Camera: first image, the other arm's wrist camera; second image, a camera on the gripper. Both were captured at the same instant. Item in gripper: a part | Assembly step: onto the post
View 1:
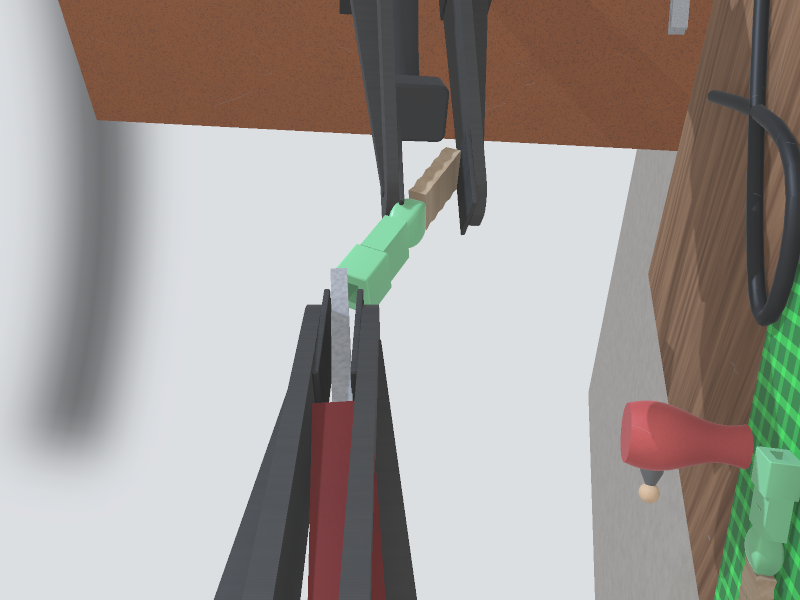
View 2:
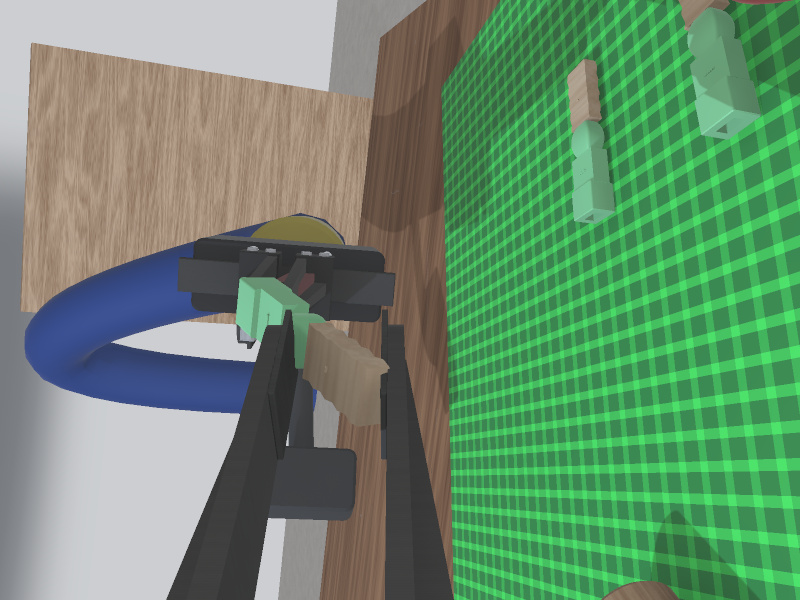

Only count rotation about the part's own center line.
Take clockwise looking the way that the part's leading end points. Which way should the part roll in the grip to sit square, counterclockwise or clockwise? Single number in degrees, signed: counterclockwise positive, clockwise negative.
10

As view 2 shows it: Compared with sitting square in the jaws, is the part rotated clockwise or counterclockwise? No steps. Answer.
Clockwise

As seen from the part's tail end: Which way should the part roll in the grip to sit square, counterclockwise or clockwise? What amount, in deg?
10° counterclockwise

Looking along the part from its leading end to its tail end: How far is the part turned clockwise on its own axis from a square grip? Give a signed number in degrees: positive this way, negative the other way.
-10
